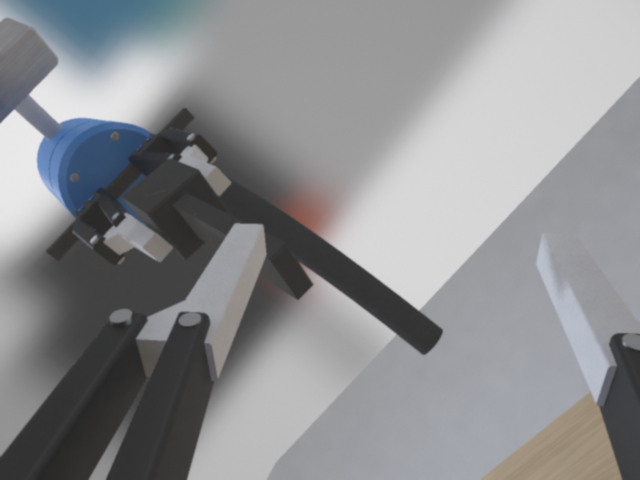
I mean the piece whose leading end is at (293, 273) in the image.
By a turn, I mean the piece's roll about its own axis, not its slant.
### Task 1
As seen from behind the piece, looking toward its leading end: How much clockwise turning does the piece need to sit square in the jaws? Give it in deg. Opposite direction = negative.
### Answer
+8
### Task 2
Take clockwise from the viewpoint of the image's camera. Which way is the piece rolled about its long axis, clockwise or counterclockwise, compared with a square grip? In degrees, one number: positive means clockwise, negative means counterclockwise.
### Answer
+8
